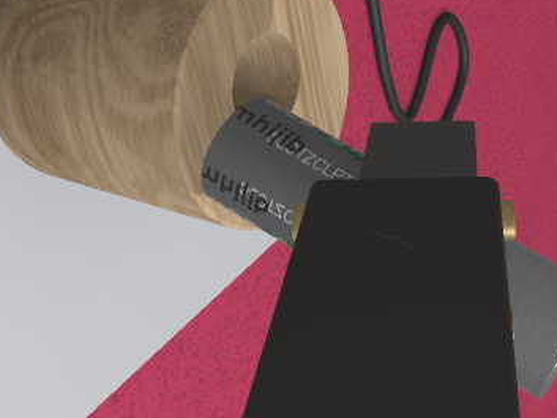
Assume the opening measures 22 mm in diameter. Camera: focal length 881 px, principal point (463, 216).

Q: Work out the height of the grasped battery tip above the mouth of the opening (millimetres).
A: 12.2
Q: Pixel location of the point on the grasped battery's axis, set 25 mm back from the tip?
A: (350, 214)
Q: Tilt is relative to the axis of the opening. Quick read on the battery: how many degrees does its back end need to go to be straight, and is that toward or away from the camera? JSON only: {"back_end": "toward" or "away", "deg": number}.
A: {"back_end": "toward", "deg": 10}
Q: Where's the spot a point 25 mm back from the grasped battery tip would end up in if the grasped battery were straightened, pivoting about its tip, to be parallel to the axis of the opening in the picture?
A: (353, 176)
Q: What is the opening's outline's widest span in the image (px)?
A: 105
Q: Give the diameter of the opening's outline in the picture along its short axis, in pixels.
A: 66
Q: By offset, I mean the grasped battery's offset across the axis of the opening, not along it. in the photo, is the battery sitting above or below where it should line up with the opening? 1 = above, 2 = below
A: 2
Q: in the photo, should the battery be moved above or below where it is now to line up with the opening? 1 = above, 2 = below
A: 1
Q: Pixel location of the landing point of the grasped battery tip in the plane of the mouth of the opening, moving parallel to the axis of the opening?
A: (188, 135)
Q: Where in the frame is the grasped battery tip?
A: (238, 148)
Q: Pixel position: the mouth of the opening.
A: (267, 84)
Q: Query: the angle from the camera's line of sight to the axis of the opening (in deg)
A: 52
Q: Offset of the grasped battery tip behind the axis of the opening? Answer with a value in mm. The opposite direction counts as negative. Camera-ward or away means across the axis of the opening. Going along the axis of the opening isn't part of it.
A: -20.2
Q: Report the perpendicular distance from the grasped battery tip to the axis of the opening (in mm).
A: 24.2
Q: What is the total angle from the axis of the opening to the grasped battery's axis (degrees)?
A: 19
